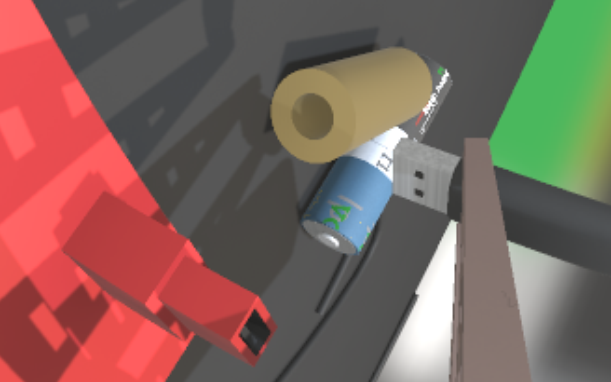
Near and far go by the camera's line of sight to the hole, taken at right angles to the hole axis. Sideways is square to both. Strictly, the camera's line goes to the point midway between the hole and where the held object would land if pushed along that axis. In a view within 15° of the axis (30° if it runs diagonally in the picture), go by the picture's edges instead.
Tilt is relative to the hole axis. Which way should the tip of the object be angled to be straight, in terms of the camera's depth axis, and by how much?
Toward the camera, 3°

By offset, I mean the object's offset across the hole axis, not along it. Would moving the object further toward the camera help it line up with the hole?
Yes

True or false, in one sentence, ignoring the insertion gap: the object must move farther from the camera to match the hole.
False, it must not move farther from the camera.

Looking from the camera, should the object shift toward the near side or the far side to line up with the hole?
Near side

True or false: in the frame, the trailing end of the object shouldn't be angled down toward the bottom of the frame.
False

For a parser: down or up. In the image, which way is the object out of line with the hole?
up
